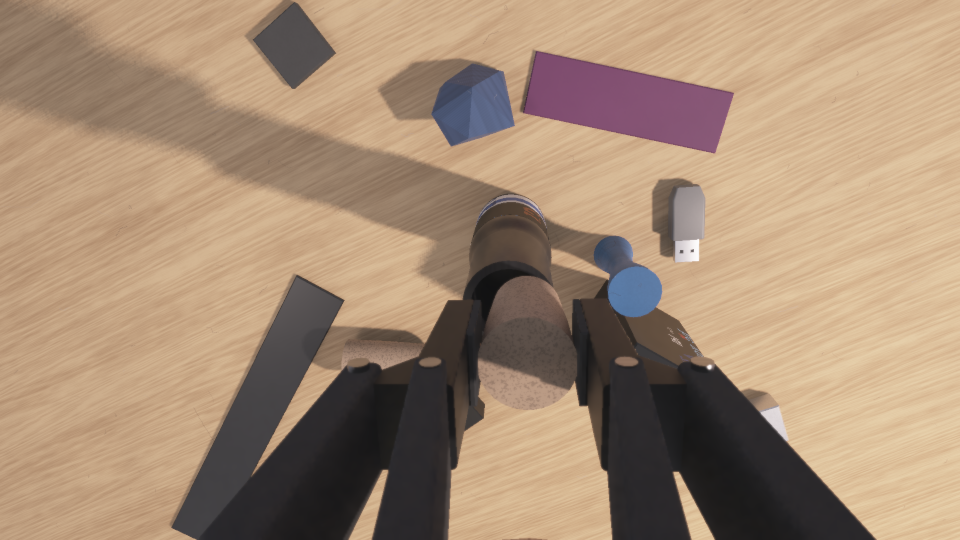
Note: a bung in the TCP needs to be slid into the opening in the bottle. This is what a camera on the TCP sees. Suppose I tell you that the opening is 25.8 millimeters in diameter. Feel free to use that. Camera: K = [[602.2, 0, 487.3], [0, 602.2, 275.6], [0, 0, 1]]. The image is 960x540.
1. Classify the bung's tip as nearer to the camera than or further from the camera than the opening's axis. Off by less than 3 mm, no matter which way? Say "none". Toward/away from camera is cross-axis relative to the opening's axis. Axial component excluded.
none
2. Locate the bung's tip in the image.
[526, 308]
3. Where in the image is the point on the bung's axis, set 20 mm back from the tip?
[526, 330]
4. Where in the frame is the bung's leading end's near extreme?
[526, 275]
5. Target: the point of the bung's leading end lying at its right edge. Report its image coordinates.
[560, 307]
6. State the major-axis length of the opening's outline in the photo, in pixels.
77
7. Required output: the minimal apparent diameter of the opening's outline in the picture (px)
71
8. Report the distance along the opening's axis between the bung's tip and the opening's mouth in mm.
3.1 mm
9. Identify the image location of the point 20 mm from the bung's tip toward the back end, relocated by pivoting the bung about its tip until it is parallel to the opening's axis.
[527, 331]
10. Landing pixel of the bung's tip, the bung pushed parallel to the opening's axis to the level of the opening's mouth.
[526, 304]
